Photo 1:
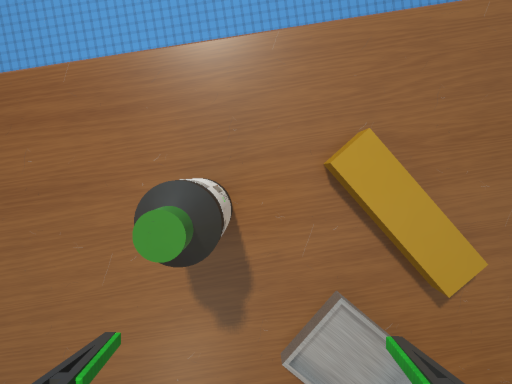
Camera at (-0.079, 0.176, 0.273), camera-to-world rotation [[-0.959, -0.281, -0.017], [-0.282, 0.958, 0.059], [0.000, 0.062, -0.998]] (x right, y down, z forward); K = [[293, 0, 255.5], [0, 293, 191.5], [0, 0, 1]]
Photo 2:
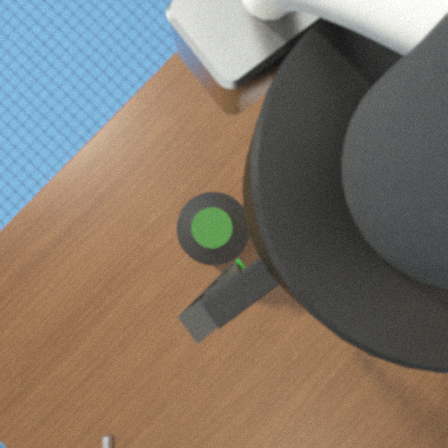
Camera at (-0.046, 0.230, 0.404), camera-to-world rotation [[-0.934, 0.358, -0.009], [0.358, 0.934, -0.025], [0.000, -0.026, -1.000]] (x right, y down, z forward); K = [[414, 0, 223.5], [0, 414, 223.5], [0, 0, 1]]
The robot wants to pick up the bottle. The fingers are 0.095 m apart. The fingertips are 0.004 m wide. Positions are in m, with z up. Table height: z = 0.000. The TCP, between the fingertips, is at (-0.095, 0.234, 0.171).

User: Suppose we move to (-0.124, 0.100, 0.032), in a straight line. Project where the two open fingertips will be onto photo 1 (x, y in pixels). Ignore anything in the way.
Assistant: (277, 97) and (394, 99)

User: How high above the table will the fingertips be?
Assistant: 0.032 m

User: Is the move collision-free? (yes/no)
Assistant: yes
